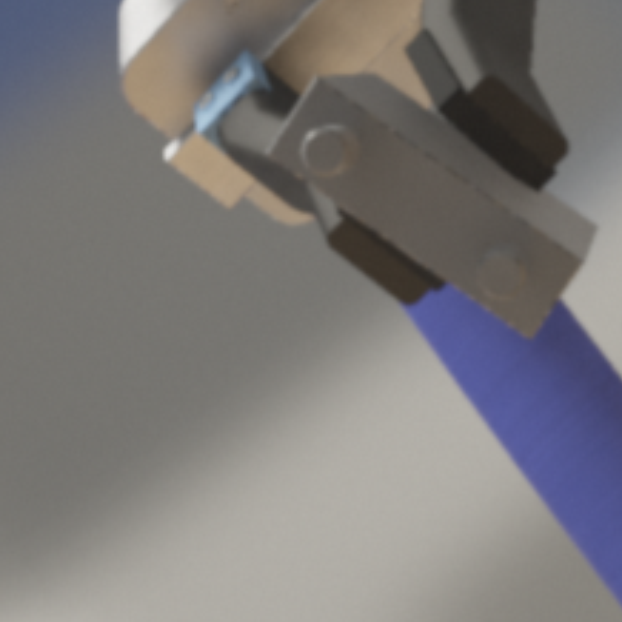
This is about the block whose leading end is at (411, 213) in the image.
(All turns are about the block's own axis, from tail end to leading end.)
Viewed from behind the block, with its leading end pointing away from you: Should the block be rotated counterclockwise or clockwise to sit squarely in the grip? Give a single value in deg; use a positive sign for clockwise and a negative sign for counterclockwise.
-10.6
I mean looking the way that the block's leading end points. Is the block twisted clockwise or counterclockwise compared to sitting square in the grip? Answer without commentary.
clockwise
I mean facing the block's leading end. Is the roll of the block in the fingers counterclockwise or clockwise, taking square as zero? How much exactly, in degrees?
10.6 degrees counterclockwise
